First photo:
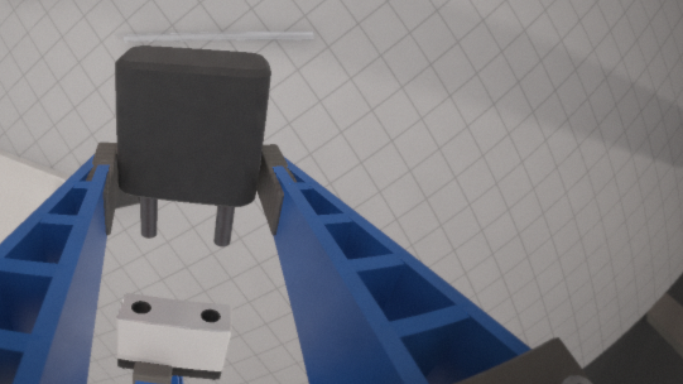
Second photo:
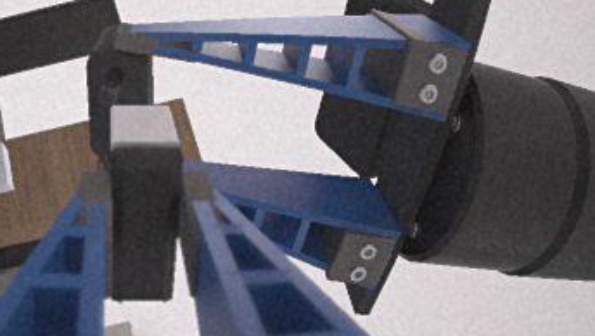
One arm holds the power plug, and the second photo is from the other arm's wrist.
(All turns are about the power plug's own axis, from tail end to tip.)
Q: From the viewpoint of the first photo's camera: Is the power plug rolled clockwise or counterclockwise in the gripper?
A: Clockwise
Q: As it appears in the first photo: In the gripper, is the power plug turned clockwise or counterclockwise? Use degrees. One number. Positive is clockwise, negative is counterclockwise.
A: +10.0
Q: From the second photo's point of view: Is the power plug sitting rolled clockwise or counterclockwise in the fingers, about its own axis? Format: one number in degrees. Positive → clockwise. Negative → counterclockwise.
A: -10.0
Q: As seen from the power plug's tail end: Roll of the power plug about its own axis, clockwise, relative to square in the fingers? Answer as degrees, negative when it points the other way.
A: +10.0
